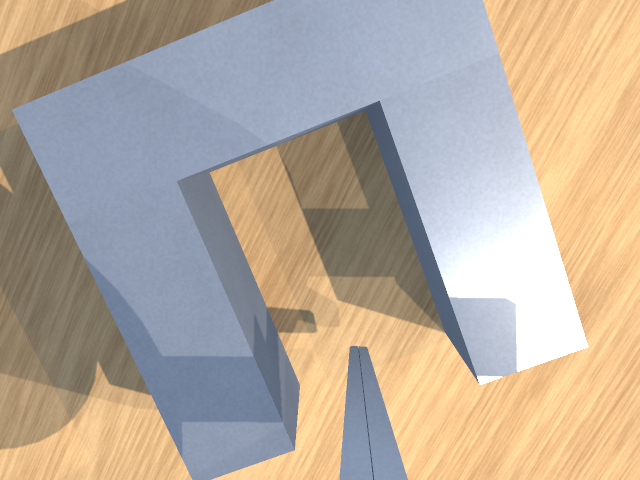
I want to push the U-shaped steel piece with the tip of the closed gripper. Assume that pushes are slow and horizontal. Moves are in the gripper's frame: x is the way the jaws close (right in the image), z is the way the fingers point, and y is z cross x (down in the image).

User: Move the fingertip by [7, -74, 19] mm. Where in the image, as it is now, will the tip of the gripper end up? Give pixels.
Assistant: [393, 34]

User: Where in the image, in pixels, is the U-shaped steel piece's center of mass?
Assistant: [304, 197]

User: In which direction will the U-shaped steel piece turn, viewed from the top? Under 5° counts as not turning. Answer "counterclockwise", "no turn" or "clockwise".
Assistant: counterclockwise
